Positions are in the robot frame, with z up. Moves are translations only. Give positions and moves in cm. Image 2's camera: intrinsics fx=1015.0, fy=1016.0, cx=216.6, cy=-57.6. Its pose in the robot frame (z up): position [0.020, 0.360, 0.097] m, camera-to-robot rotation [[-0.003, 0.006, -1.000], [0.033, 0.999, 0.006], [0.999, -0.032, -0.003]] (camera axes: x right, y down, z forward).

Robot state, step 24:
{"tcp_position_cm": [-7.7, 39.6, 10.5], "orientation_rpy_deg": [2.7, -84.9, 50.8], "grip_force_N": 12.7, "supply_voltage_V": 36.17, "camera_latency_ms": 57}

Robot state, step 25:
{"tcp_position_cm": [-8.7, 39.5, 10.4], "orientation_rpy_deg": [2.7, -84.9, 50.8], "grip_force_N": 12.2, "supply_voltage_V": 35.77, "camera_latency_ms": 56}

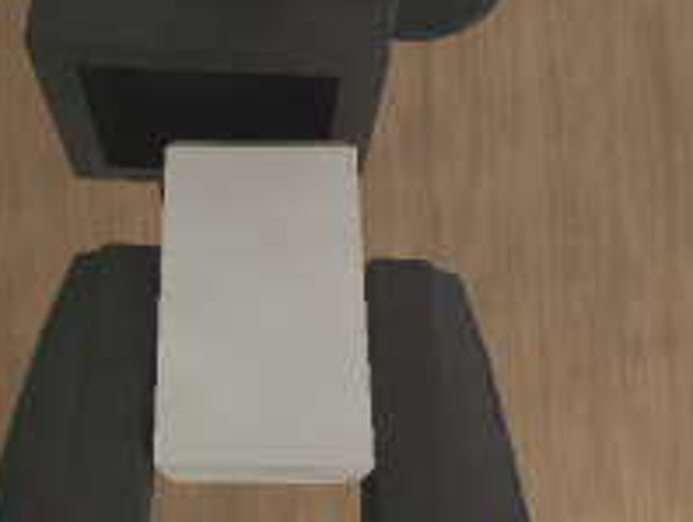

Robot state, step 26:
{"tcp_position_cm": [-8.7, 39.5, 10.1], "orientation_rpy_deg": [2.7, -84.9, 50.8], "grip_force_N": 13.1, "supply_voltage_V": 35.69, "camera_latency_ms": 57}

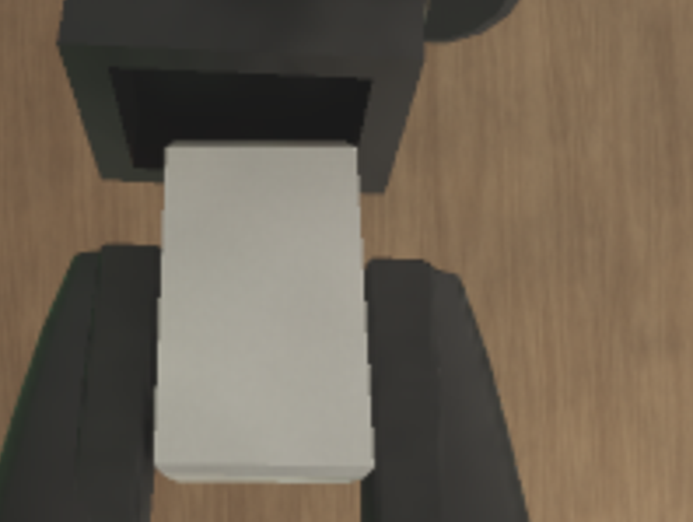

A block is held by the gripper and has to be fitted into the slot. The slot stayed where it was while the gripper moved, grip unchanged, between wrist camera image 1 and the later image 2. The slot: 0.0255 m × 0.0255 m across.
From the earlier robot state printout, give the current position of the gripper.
[-8.7, 39.5, 10.1]
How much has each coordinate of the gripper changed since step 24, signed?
[-1.0, -0.1, -0.4]
